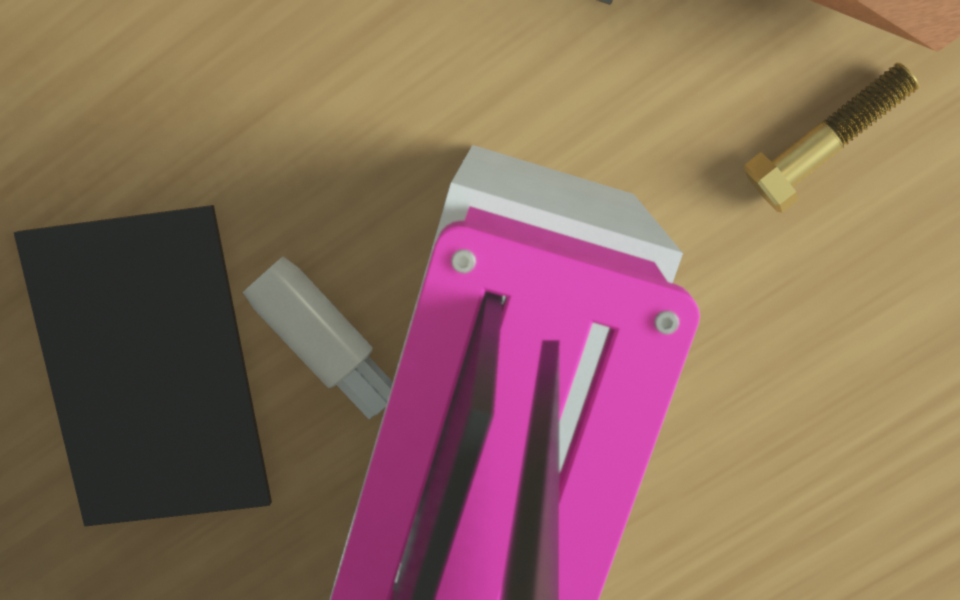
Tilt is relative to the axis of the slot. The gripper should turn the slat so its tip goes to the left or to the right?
So the tip goes to the left.

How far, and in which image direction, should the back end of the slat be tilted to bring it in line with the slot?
3° to the right

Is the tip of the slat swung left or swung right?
It's swung right.

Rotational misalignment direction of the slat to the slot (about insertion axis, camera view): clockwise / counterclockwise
counterclockwise
